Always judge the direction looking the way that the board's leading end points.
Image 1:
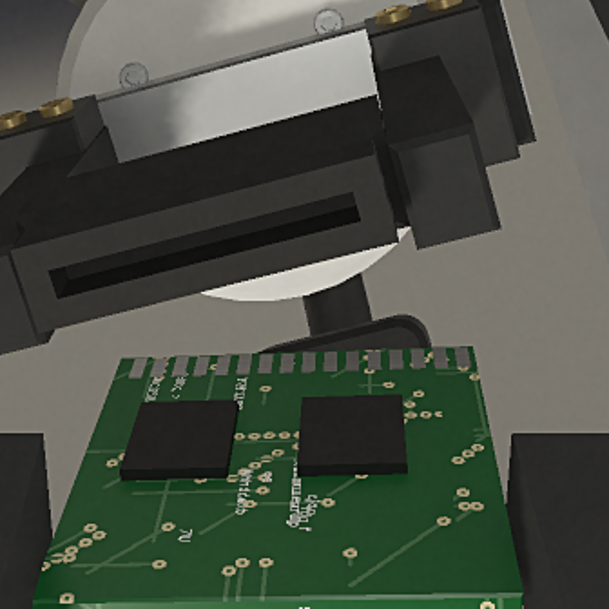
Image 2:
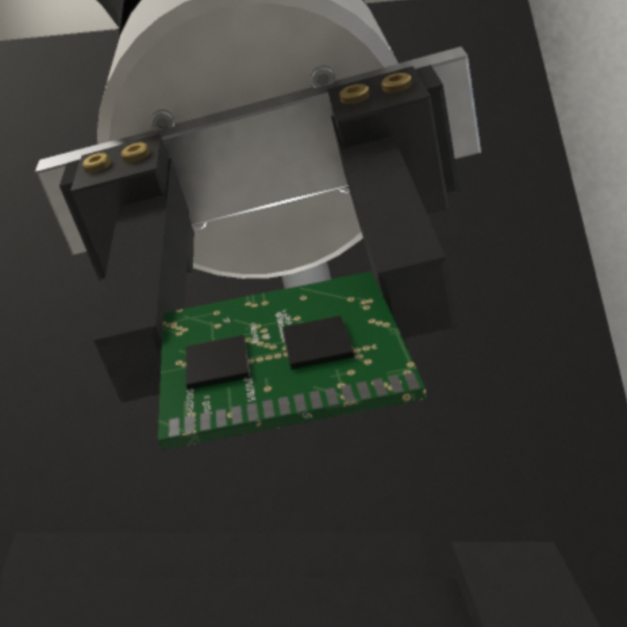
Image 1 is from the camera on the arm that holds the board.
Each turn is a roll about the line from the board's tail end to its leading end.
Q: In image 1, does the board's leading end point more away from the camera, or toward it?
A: Away
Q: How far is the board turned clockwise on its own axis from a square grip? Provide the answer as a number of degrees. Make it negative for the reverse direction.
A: -4
